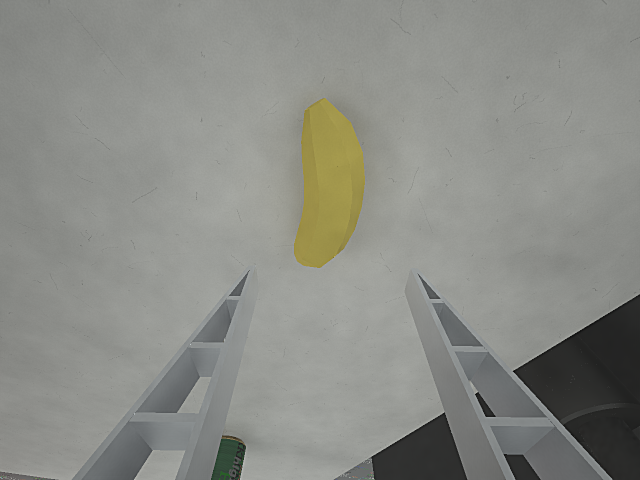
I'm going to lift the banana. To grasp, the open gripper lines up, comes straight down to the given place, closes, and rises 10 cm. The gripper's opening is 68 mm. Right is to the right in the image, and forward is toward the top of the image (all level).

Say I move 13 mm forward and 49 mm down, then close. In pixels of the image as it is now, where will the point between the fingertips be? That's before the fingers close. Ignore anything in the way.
(329, 205)

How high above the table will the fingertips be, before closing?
11 mm

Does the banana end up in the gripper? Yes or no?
Yes

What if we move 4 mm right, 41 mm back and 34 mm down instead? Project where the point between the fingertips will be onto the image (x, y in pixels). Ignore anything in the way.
(335, 290)

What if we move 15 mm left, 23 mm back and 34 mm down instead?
(305, 269)

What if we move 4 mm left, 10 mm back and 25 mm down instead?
(323, 262)

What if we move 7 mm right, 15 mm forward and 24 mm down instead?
(345, 223)

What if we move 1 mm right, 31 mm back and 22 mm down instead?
(331, 293)

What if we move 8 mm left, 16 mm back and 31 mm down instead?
(316, 264)
